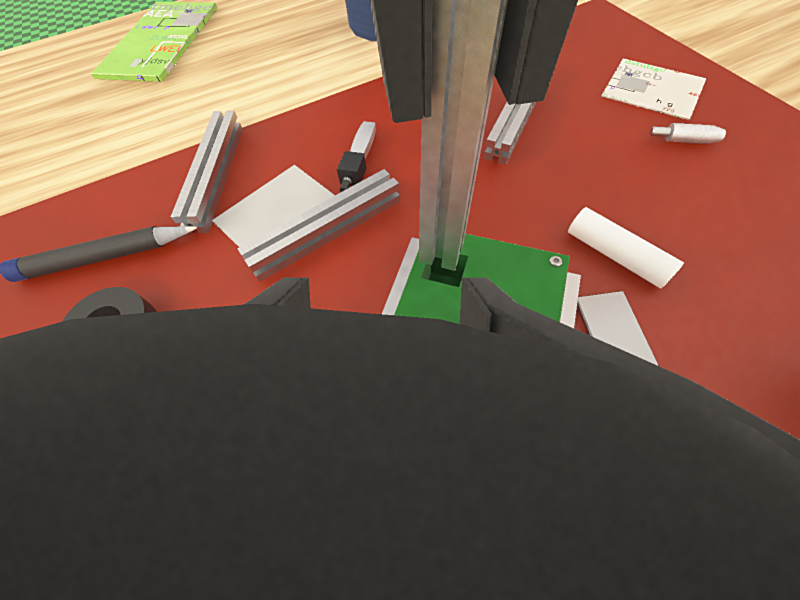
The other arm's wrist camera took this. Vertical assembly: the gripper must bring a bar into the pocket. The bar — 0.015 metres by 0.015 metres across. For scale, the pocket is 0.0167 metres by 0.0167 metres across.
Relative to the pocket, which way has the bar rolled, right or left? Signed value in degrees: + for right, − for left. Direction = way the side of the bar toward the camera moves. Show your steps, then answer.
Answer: Across its tip, its midline runs from [423, 247] to [459, 256]
Matched to the pocket, that would run from [423, 247] to [459, 256]
So it's rolled about 0°
Final answer: 0
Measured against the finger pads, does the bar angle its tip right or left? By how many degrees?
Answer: 2° left
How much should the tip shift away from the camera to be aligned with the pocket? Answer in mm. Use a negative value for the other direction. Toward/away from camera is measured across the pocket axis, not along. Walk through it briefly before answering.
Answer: Tip at [441, 251], pocket at [444, 266]
Gap along the axis ≈ 10.4 mm
Pushed straight in, it lands at [440, 266]
Its miss has a component of 0.6 px away from the camera
Scale that way ≈ 1.92 px/mm
Offset = 0.6 / 1.92 = 0.3 mm
Final answer: -0.3
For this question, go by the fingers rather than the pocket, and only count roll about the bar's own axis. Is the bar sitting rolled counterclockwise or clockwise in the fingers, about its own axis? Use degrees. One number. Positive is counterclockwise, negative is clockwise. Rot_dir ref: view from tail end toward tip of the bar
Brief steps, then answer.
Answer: Across its tip, its midline runs from [423, 247] to [459, 256]
Square in the fingers, that would run from [423, 254] to [459, 248]
So it's rolled about 27° clockwise
Final answer: -27
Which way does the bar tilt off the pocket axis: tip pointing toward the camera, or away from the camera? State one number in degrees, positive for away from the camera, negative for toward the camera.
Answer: 0
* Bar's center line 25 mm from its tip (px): [446, 209]
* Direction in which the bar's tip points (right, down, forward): [0.03, 0.49, 0.87]
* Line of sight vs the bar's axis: 36°
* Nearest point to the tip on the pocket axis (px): [445, 252]
